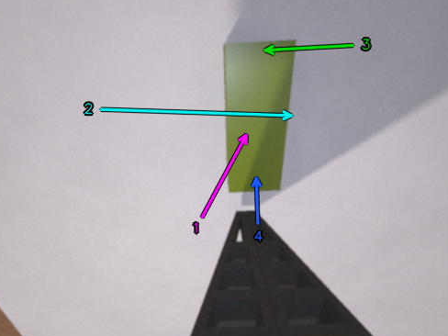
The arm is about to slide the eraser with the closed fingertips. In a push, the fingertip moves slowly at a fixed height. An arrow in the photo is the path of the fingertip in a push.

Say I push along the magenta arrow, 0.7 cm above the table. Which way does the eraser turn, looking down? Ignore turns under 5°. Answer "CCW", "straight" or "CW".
CCW
